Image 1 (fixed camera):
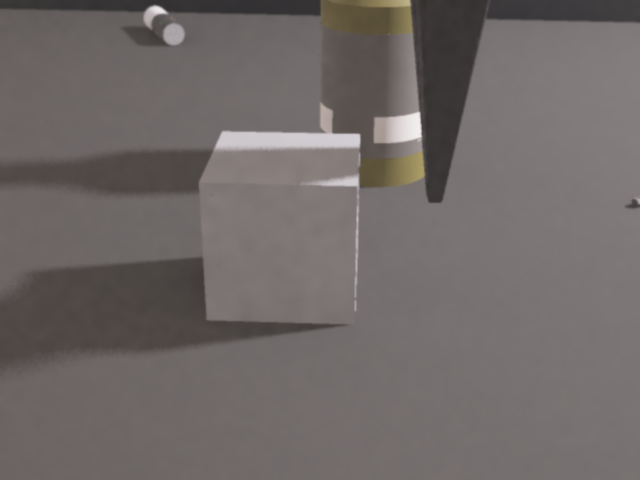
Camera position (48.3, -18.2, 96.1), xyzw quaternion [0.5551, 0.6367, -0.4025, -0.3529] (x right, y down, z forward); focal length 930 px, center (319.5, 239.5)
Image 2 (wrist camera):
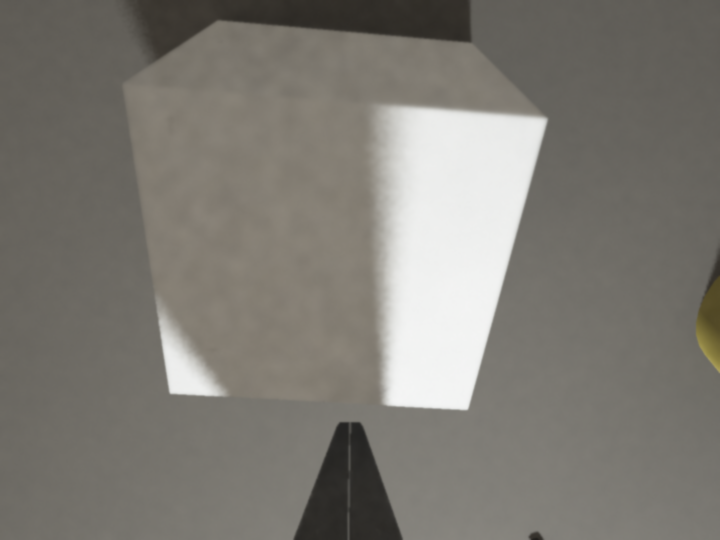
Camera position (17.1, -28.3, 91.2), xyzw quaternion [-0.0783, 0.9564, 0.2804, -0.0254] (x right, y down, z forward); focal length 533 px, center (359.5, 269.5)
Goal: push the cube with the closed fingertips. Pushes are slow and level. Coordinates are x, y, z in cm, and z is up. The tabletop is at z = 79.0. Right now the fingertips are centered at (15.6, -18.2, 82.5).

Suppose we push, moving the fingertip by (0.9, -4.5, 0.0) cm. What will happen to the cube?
It slides along with almost no turn.
